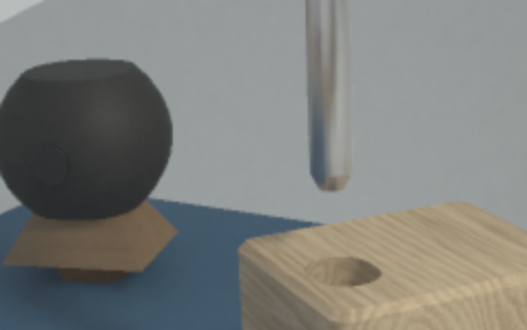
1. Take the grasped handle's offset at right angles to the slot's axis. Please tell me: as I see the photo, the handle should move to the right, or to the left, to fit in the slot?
To the right
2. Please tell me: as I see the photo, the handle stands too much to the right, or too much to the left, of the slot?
Too much to the left
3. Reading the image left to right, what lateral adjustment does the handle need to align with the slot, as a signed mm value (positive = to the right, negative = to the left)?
+1.9 mm
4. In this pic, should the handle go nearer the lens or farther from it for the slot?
Nearer
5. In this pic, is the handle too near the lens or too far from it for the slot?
Too far
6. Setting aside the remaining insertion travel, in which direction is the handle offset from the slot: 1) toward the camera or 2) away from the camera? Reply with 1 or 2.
2
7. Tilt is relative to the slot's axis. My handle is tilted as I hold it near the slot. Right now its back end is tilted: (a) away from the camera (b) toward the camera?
a
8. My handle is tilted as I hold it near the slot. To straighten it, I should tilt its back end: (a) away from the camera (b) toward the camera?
b
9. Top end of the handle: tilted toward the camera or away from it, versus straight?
Away
